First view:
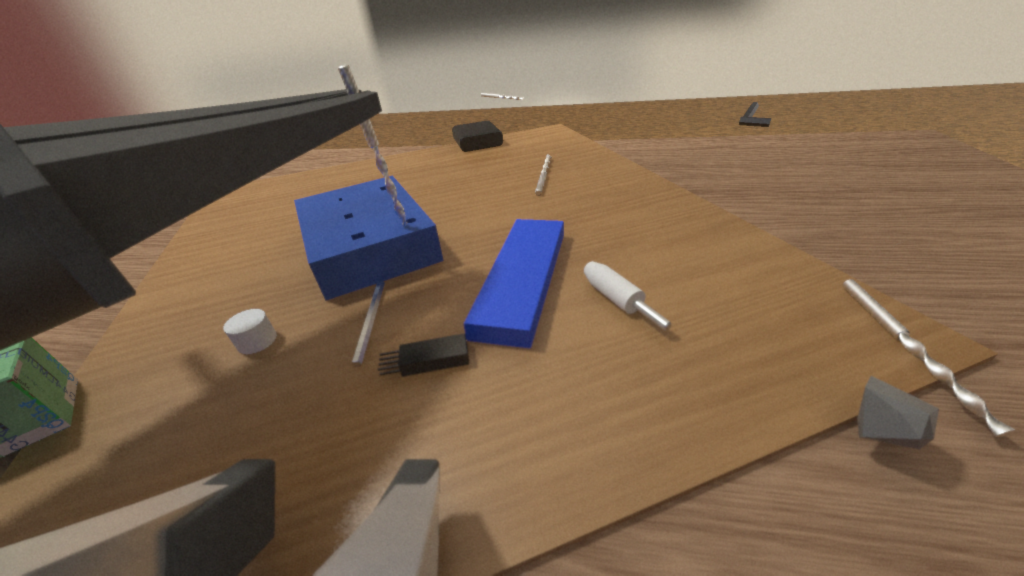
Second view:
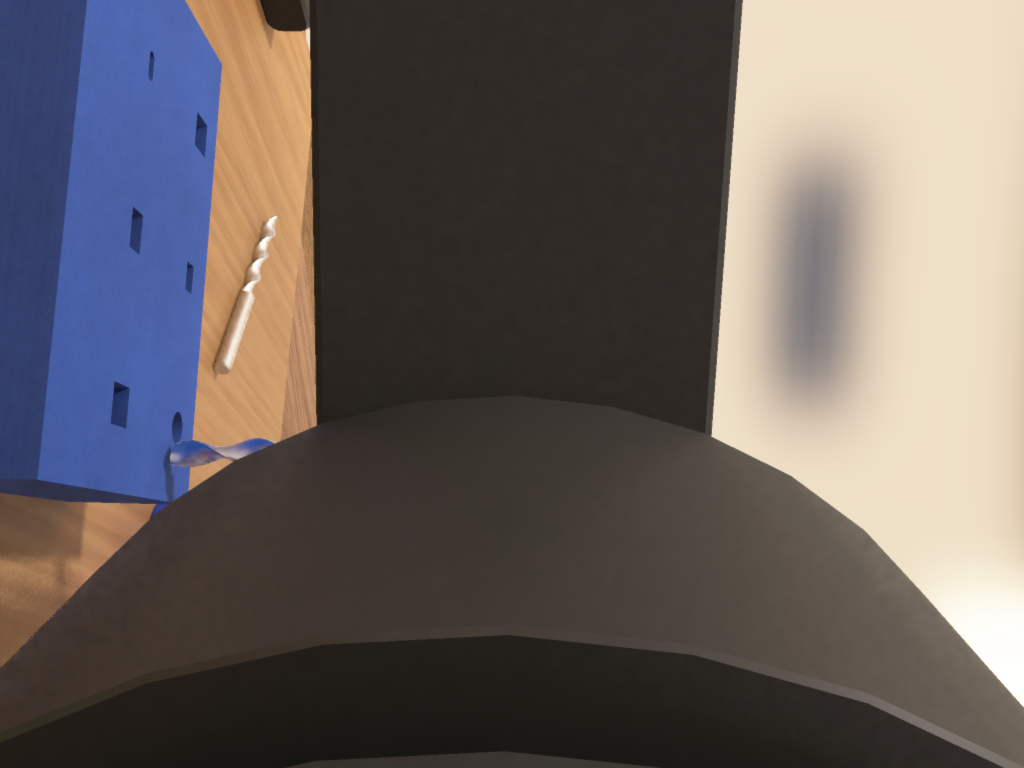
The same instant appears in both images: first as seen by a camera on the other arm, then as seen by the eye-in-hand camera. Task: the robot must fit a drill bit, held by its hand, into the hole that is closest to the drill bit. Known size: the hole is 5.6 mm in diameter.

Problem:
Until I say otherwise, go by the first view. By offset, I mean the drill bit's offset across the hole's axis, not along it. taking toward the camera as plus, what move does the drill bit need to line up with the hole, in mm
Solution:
-5.6 mm

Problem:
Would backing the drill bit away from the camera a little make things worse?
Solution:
No

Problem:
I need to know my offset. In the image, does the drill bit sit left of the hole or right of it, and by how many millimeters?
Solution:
Left of it, 3.3 mm

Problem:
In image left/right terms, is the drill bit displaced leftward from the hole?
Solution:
Yes

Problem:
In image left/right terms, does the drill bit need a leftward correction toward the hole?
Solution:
No

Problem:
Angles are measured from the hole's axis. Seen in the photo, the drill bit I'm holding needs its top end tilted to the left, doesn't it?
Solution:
No

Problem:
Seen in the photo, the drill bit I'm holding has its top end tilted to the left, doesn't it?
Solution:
Yes

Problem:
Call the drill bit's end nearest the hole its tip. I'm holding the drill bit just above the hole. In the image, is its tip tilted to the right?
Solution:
Yes
